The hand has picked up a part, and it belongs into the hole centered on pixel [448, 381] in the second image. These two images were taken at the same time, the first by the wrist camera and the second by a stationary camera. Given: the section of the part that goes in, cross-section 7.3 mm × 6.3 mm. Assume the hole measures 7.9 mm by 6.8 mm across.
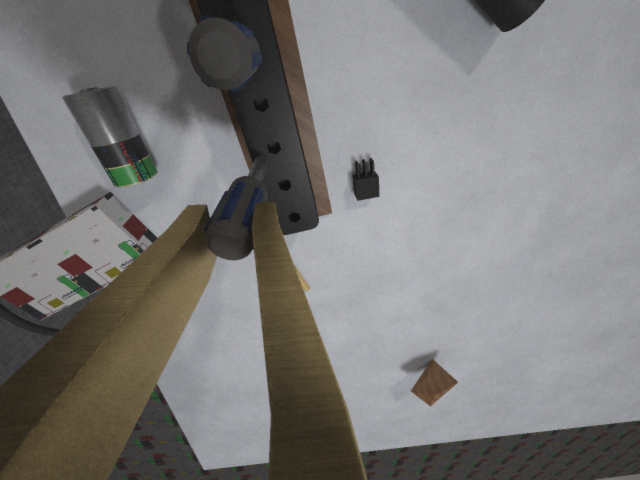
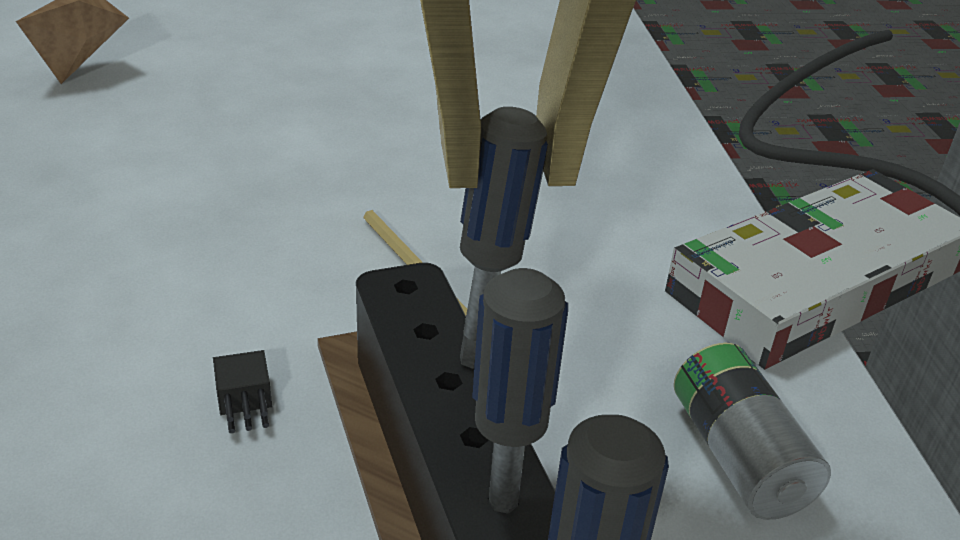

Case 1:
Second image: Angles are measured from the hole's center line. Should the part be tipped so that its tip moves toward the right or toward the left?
Its tip should move toward the right.
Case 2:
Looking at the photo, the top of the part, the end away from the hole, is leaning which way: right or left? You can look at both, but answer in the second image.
right
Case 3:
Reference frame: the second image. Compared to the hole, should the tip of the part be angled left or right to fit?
Right.
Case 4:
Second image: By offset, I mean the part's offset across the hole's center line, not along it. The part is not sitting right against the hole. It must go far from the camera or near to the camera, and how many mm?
Near to the camera, by 8 mm.
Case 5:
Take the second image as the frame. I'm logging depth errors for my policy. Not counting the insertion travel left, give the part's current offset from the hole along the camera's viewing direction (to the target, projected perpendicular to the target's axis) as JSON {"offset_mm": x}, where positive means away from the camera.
{"offset_mm": 8}
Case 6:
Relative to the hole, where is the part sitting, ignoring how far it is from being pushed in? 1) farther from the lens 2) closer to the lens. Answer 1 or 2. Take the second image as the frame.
1
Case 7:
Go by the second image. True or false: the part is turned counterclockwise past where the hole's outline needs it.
False
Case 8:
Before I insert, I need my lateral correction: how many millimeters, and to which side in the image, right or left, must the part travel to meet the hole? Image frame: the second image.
6 mm, left
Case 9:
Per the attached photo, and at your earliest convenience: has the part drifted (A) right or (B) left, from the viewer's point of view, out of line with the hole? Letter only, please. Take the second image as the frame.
A
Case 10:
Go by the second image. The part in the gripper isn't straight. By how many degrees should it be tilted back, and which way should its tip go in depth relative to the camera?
5°, tip away from the camera
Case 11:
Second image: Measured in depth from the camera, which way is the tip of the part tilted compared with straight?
Toward the camera
